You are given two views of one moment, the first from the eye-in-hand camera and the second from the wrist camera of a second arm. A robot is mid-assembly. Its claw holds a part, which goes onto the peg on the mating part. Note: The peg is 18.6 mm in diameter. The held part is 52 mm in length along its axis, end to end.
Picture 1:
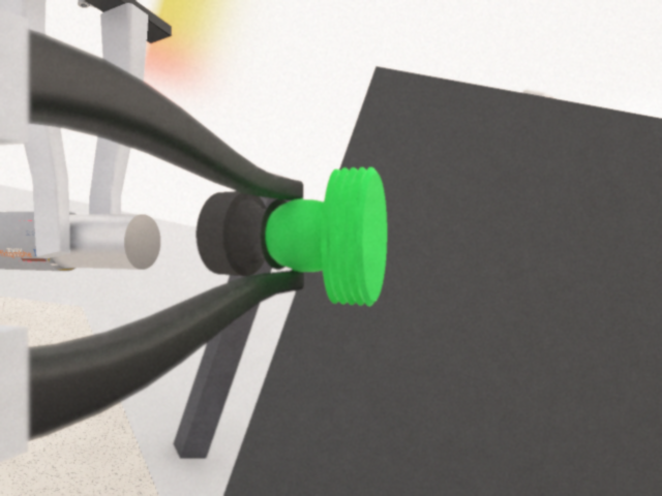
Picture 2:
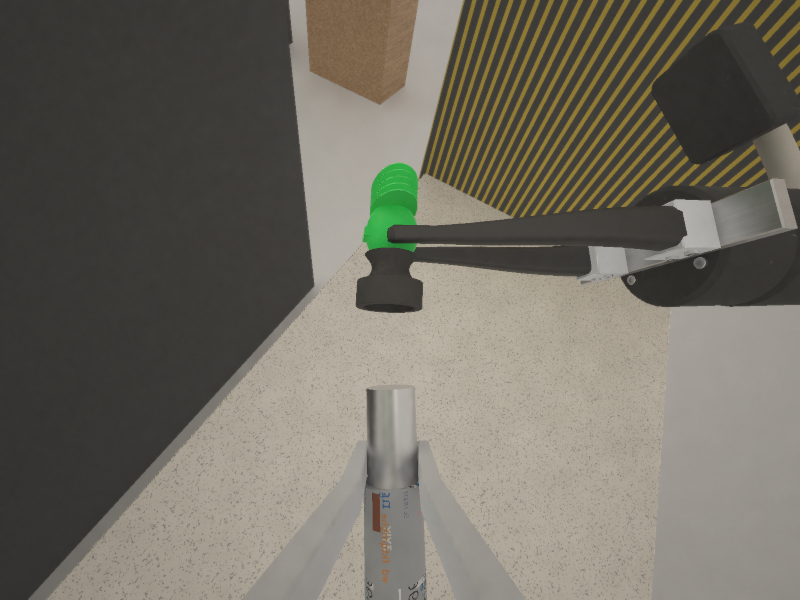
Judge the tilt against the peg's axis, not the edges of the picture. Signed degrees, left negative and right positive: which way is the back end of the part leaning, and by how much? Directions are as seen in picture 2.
+4°

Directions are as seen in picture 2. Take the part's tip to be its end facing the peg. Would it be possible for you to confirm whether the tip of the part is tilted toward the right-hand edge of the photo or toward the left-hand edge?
It is tilted toward the left-hand edge.

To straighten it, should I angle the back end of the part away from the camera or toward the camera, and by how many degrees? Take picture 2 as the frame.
Toward the camera, 2 degrees

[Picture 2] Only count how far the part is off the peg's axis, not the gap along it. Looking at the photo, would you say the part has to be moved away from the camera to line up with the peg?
Yes

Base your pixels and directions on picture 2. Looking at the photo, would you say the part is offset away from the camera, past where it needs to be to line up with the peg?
No
